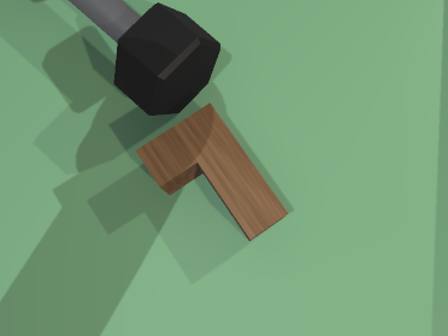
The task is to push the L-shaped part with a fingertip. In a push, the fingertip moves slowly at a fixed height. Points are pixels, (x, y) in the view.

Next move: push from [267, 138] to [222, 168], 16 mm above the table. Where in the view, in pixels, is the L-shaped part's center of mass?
[215, 171]

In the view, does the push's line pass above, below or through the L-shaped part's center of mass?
Through it

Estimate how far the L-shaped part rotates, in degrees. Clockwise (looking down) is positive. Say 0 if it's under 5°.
0
